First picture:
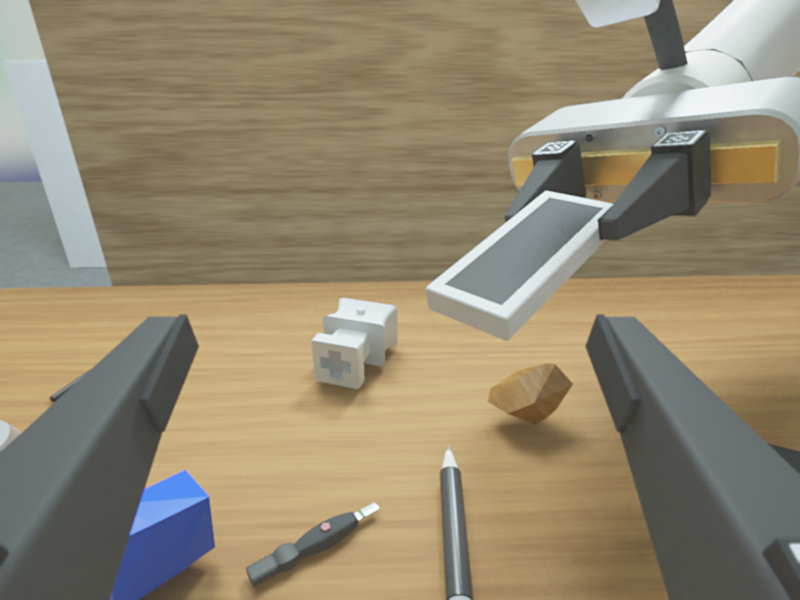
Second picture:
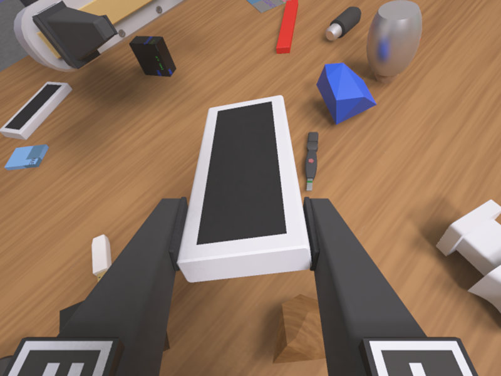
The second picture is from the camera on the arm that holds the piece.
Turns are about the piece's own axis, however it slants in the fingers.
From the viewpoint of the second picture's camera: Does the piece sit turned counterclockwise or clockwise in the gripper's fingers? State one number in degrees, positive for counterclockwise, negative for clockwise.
+11
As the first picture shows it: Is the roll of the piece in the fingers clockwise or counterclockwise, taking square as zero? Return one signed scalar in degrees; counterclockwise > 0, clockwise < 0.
-11
